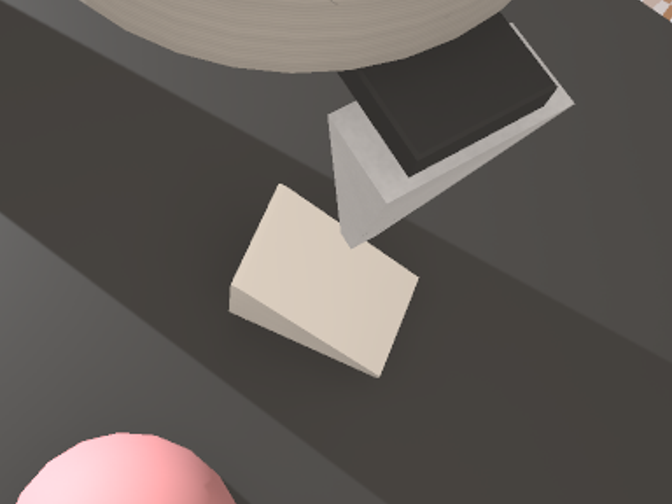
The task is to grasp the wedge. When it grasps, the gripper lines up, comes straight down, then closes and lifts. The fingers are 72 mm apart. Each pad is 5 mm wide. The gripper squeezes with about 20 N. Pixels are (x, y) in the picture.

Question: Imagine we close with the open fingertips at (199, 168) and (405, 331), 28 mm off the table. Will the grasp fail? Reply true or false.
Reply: true
